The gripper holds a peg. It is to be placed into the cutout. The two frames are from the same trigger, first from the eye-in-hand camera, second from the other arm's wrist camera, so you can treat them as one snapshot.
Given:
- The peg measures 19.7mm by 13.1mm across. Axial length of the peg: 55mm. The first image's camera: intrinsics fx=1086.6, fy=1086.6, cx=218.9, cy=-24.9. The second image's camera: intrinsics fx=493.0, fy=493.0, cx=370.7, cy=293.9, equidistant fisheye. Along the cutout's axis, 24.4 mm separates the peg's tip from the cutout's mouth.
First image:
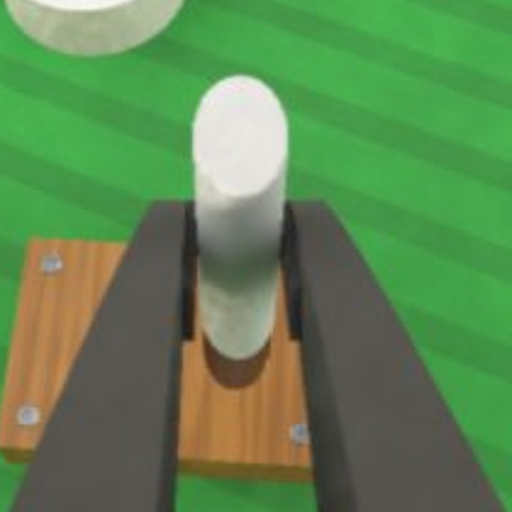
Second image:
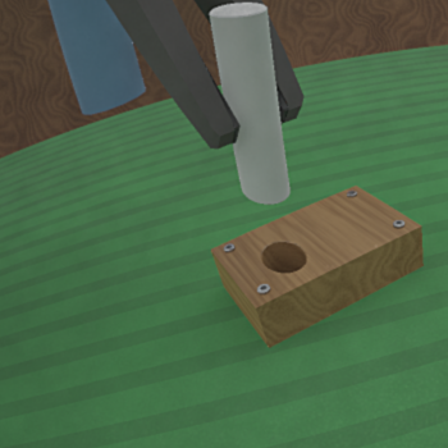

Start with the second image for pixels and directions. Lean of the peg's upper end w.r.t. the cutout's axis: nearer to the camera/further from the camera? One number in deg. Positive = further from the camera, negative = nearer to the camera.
-6
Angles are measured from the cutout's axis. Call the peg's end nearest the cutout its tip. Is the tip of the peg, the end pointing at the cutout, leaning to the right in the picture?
No
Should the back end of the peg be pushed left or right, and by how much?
Left, 3°
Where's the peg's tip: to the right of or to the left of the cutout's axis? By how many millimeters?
0.4 mm left
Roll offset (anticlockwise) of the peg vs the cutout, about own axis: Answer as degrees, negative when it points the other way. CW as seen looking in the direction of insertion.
+3
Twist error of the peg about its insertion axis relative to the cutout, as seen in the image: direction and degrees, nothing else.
counterclockwise 3°
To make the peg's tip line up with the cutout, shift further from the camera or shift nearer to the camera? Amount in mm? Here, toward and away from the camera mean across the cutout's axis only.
1.6 mm nearer
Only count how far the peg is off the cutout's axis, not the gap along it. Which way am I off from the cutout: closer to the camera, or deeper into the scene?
Deeper into the scene.
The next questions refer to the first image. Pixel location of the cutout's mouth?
(236, 336)
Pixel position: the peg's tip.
(237, 305)
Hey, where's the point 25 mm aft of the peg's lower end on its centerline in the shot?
(238, 237)
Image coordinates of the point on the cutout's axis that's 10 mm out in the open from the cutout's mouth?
(237, 320)
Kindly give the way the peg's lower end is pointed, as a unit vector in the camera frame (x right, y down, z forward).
[0.01, 0.66, 0.75]
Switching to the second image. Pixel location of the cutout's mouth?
(283, 256)
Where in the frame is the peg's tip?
(265, 189)
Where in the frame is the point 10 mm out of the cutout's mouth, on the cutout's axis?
(277, 230)
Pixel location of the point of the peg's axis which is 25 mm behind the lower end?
(252, 114)
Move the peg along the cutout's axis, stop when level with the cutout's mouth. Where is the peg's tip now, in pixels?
(281, 253)
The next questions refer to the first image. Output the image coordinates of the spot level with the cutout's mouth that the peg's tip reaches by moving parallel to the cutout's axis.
(236, 344)
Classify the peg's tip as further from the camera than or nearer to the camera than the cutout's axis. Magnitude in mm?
1.6 mm nearer
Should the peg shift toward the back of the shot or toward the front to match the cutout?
Toward the back
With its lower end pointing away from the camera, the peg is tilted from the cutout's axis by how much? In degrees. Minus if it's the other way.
-7
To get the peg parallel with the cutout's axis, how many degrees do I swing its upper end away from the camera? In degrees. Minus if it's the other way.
-7
